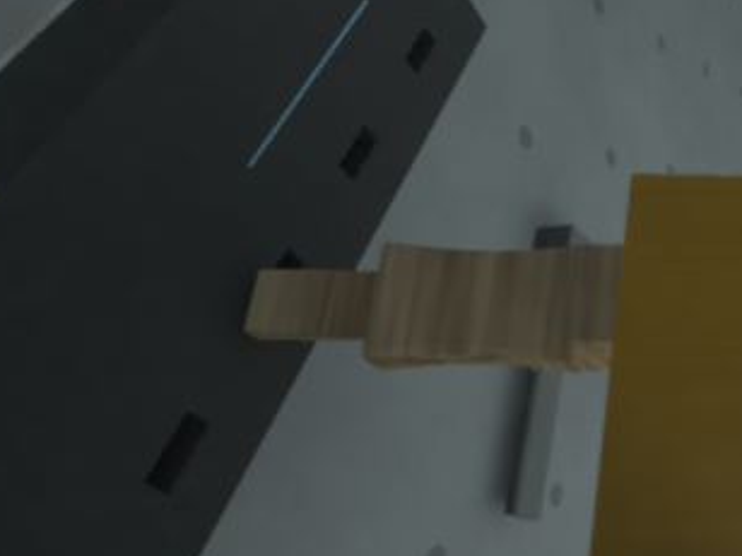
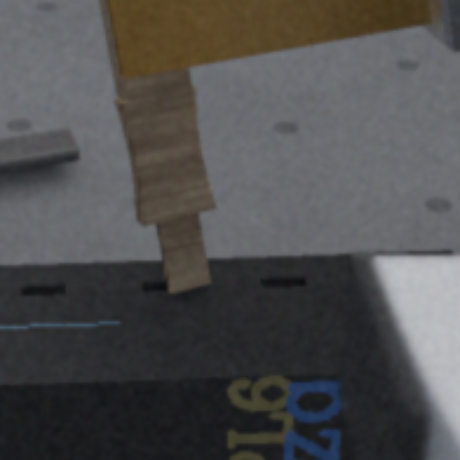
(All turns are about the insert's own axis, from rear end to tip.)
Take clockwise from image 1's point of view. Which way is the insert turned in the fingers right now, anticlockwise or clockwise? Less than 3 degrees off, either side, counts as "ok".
anticlockwise
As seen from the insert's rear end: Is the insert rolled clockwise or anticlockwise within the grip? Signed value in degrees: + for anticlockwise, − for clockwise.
+14
